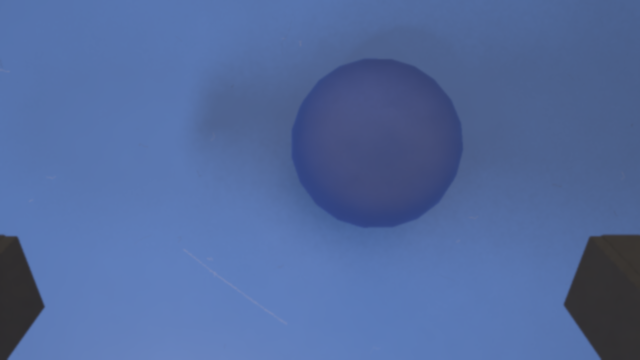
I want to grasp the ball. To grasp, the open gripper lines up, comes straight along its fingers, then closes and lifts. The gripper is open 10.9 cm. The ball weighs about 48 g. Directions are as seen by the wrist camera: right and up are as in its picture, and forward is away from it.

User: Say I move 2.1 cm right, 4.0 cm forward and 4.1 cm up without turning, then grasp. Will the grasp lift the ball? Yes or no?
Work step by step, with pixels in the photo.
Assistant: Open fingertips: (197, 101) and (567, 104)
Their height above the table: 4.0 cm
Way in: clear.
The fingers overlap it by 2.1 cm from their tips.
Width at the pads: 4.9 cm
Once gripped, the pads press on it about 10° from head-on.
Weight: about 48 g
Center of mass: (374, 144)
The pads can hold that.
Answer: Yes

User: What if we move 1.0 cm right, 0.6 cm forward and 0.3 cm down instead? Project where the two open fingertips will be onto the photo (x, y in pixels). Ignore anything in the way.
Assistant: (95, 280) and (603, 279)

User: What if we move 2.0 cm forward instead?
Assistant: (86, 255) and (528, 254)
